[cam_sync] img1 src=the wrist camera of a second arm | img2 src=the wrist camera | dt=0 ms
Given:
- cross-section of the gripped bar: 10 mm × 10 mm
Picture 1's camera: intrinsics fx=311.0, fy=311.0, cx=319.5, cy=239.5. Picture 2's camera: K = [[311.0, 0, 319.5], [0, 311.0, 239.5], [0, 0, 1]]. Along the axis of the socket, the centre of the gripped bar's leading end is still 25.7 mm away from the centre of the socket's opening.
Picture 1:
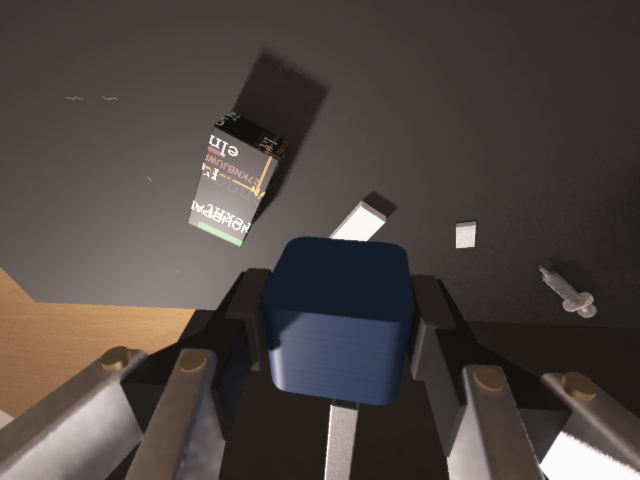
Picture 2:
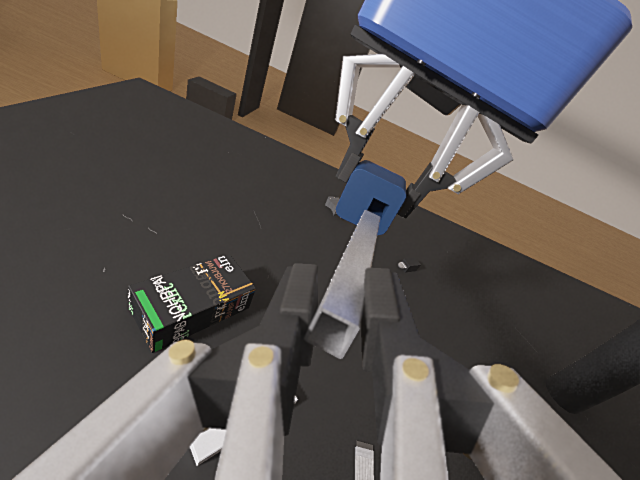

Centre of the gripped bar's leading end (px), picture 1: (346, 396)
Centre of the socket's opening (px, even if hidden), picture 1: (357, 348)
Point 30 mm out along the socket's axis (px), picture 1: (353, 404)
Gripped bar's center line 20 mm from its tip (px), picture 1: (341, 434)
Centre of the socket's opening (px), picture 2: (377, 208)
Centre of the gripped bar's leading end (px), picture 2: (369, 221)
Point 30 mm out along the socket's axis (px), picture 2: (372, 226)
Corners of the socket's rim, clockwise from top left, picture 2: (373, 197), (389, 205), (381, 219), (365, 212)
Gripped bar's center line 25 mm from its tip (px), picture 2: (365, 232)
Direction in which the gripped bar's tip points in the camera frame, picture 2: [0.22, -0.28, 0.93]
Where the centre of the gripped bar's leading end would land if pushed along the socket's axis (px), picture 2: (373, 206)
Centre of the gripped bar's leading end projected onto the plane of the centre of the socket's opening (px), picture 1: (348, 347)
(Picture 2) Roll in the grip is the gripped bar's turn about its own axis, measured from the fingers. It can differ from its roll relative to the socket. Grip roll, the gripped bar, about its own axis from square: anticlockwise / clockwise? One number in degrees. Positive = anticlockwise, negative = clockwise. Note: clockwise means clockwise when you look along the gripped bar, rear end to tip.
-22.0
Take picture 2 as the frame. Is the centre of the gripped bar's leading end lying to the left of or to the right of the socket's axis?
Left
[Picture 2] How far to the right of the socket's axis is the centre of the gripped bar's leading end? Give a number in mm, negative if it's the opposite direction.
-2.8
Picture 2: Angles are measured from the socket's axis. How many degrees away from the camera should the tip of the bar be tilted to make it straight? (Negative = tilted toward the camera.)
-8.2°
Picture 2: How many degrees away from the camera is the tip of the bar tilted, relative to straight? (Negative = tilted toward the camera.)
8.2°
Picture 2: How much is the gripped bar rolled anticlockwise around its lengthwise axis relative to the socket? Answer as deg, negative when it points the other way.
1.0
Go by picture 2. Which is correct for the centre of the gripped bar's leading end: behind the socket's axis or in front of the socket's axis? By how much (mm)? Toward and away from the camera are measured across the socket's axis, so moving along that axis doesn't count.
0.6 mm in front
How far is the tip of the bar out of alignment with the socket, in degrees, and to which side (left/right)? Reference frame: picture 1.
2.0 degrees, right
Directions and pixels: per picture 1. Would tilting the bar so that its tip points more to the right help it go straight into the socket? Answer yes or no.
no
